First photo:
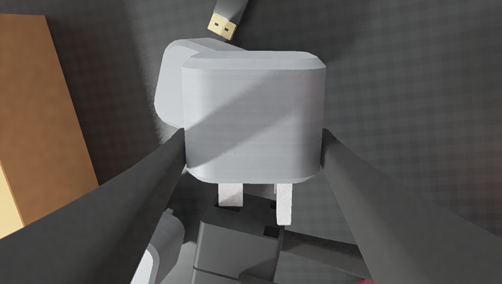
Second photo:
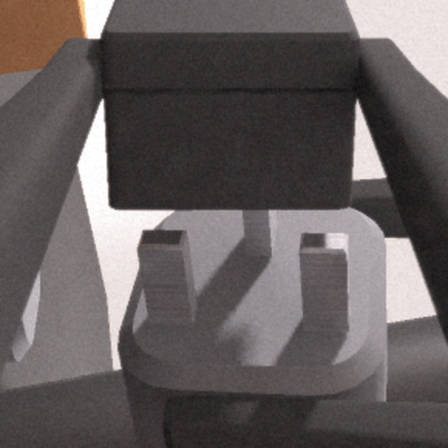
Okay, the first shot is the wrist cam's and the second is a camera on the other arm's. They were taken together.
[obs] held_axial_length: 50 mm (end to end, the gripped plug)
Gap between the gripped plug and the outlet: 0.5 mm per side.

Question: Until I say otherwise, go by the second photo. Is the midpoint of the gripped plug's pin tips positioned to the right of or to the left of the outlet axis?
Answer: Right

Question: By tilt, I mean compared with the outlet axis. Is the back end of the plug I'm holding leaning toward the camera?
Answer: No.

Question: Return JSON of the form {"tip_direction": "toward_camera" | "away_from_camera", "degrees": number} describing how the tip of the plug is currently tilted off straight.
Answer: {"tip_direction": "toward_camera", "degrees": 10}

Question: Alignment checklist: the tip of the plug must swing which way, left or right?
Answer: right

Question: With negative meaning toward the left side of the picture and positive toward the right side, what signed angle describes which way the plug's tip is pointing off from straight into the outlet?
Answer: -4°

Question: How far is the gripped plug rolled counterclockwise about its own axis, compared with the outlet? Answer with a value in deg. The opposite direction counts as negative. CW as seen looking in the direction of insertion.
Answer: 8

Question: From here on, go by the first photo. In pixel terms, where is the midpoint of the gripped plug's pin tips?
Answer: (253, 204)

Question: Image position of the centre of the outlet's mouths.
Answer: (248, 211)

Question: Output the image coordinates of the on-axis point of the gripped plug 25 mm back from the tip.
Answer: (253, 134)

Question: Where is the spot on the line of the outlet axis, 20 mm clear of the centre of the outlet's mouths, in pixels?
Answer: (259, 157)

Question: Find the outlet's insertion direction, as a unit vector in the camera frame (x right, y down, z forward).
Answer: [-0.19, 0.95, 0.24]

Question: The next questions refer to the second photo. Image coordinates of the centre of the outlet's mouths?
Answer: (230, 165)

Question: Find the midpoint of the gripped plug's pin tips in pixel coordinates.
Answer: (250, 194)

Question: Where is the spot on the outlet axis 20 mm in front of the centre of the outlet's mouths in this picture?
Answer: (230, 285)

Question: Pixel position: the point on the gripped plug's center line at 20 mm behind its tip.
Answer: (259, 298)

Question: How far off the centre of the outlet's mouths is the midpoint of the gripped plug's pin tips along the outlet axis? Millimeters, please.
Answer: 4.1 mm

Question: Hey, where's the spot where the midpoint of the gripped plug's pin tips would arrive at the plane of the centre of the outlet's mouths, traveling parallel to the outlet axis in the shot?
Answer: (250, 169)

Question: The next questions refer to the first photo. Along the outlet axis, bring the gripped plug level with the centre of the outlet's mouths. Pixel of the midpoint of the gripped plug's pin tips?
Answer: (250, 215)

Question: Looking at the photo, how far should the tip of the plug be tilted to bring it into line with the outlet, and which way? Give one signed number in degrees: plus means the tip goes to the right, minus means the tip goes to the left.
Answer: -10°

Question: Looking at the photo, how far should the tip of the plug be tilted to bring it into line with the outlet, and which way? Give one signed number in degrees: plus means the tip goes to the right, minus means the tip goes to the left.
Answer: -10°
